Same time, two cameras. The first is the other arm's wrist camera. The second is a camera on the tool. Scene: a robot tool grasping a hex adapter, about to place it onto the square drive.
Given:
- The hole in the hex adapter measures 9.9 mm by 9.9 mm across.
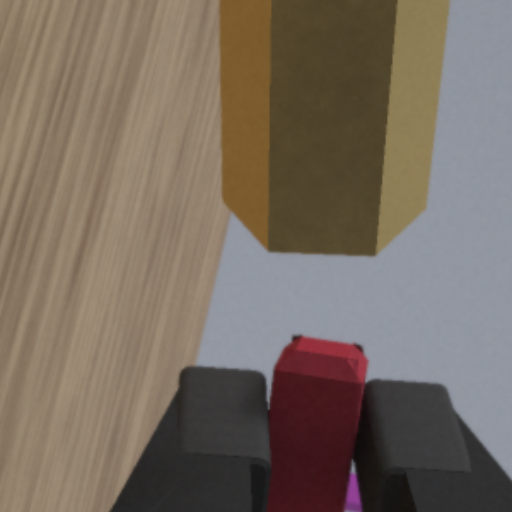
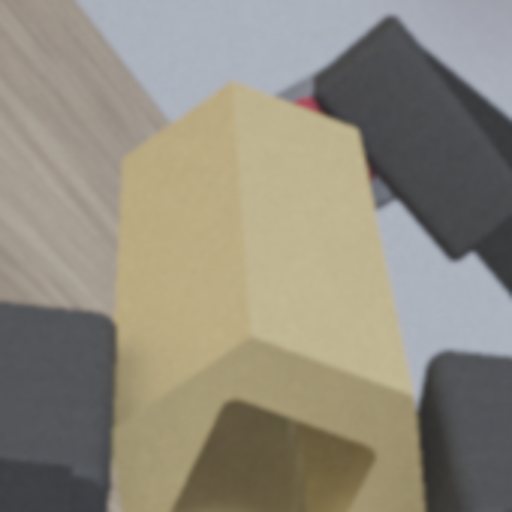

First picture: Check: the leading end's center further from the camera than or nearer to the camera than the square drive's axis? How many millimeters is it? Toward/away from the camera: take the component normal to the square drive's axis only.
nearer, 0.8 mm
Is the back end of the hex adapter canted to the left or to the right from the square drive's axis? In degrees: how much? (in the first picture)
left, 4°
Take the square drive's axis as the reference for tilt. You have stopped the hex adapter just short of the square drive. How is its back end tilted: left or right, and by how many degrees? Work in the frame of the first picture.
Left, 4°
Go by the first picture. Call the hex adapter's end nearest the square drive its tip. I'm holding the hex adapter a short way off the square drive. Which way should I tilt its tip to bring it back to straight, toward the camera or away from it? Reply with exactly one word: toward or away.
toward
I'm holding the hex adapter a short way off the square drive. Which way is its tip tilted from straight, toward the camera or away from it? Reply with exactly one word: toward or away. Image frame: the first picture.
away
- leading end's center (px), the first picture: (323, 207)
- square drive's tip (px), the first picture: (324, 346)
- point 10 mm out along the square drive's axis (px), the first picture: (337, 255)
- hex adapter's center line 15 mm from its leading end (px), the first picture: (330, 68)
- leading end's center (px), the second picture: (247, 204)
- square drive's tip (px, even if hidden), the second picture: (283, 172)
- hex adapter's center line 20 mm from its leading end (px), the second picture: (257, 322)
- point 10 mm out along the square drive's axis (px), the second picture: (271, 177)
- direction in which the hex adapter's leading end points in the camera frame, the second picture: [-0.01, -0.48, 0.88]
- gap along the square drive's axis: 14.8 mm
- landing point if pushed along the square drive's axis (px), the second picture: (268, 193)
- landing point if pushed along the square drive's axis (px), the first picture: (304, 346)
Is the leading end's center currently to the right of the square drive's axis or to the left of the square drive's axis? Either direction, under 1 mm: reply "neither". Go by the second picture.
left
